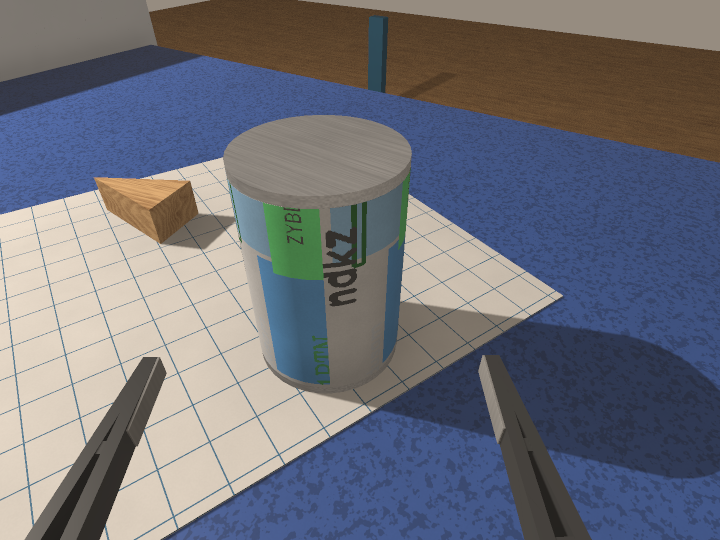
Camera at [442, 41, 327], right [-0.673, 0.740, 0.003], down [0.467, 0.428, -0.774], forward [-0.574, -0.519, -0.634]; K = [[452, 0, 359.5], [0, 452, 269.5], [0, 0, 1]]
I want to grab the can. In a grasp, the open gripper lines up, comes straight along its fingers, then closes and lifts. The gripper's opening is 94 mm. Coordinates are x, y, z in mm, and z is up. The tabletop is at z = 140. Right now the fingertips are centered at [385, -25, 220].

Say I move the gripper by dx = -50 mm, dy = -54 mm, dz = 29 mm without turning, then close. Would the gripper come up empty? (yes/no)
no

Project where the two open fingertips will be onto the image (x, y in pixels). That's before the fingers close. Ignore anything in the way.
[191, 161] and [437, 161]

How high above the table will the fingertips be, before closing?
109 mm

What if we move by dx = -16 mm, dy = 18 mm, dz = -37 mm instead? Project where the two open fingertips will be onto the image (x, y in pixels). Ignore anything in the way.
[262, 432] and [531, 430]

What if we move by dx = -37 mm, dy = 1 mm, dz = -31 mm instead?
[274, 360] and [517, 359]

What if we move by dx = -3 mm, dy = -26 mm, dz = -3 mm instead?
[133, 324] and [414, 323]
